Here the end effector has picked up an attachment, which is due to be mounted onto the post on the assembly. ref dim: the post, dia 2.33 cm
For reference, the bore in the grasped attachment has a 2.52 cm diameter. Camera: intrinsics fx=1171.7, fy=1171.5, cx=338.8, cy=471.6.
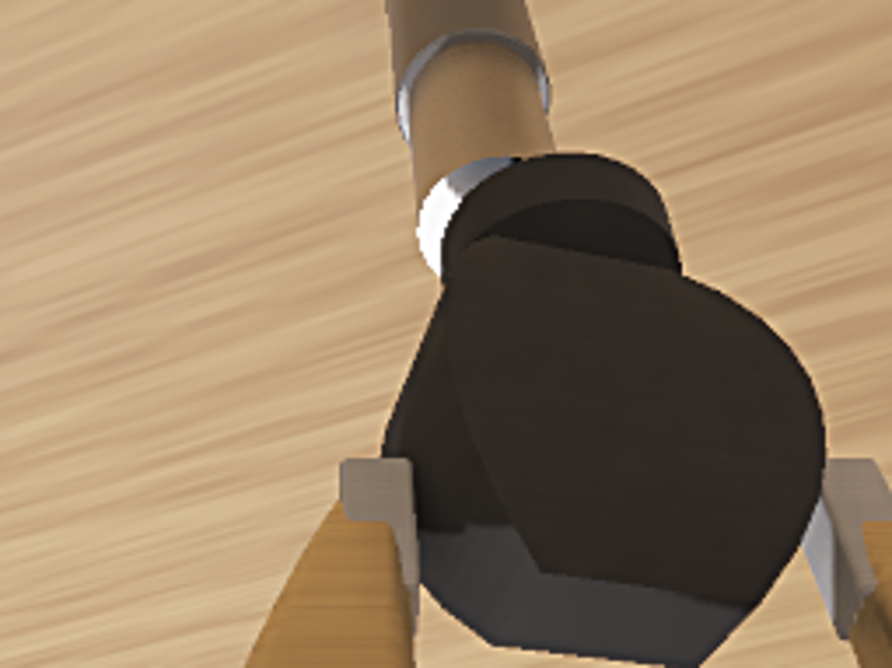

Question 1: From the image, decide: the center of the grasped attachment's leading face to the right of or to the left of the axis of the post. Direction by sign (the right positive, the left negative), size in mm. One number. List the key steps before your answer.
Leading end at (552, 246), post at (495, 227)
Gap along the axis ≈ 16.8 mm
Pushed straight on, it lands at (537, 184)
Its miss has a component of 49.7 px to the right
Scale that way ≈ 6.86 px/mm
Offset = 49.7 / 6.86 = 7.2 mm
Answer: +7.2
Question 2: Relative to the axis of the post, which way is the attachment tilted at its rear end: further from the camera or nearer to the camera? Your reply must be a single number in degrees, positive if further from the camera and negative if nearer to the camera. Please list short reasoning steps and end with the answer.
If it were straight, the attachment would be seen about 33° from end-on
It's seen about 41° from end-on
Its rear end leans 41 - 33 = 8° further from the camera, so its leading end points nearer to the camera
Answer: +8
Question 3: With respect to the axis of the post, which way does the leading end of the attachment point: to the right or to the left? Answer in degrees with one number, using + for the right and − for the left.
+2
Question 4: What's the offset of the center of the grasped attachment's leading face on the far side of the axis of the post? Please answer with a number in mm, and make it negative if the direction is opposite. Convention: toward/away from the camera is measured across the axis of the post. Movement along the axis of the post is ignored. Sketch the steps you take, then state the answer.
Leading end at (552, 246), post at (495, 227)
Gap along the axis ≈ 16.8 mm
Pushed straight on, it lands at (537, 184)
Its miss has a component of 30.8 px nearer to the camera
Scale that way ≈ 5.86 px/mm
Offset = 30.8 / 5.86 = 5.3 mm
Answer: -5.3
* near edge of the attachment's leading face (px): (534, 155)
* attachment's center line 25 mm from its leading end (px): (577, 379)
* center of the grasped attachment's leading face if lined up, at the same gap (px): (507, 289)
